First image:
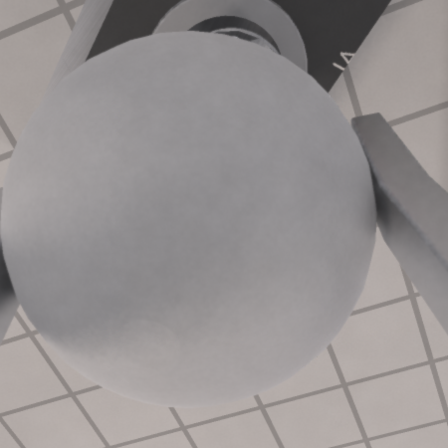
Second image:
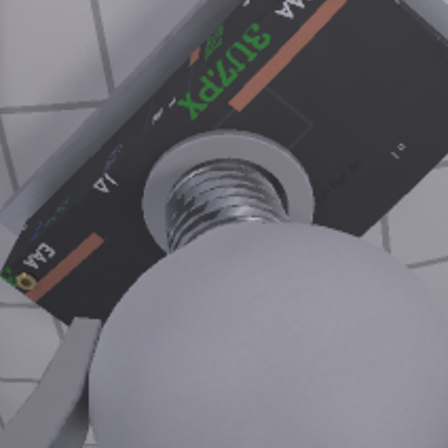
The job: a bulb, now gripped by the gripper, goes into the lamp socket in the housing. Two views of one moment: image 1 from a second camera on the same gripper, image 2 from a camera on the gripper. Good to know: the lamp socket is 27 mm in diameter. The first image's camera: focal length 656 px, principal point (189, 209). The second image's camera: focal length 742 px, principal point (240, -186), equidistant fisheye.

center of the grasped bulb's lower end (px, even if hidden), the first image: (232, 79)
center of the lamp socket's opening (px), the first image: (225, 73)
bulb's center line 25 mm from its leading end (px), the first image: (218, 125)
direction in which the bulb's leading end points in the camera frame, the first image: [0.17, -0.53, 0.83]
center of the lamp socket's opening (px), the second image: (228, 209)
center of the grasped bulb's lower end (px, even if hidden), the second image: (221, 210)
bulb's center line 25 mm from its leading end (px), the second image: (240, 274)
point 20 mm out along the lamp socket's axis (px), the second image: (227, 258)
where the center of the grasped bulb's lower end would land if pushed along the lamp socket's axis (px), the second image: (221, 205)
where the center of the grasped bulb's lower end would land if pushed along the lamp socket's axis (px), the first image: (232, 76)

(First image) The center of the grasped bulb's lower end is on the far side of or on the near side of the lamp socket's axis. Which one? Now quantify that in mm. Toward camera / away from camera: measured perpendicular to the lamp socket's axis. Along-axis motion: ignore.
0.9 mm to the far side

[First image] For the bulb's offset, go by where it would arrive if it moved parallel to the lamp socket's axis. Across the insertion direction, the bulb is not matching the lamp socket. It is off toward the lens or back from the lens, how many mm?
Back from the lens, 0.9 mm.

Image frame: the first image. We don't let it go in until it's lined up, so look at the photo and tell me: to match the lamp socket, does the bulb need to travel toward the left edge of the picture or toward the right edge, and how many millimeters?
Toward the left edge, 1.5 mm

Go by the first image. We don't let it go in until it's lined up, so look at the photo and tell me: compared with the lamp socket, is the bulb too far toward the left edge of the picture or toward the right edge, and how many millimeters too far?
Toward the right edge, 1.5 mm

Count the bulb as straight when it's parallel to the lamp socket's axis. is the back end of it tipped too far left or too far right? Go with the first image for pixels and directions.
left

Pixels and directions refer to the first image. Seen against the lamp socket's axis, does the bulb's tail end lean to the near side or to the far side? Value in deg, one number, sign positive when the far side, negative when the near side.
+0.5

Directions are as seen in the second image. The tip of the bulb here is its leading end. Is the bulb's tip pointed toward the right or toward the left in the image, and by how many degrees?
Toward the left, 9.2°

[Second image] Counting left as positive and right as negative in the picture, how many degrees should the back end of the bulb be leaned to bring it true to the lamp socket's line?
9.2°
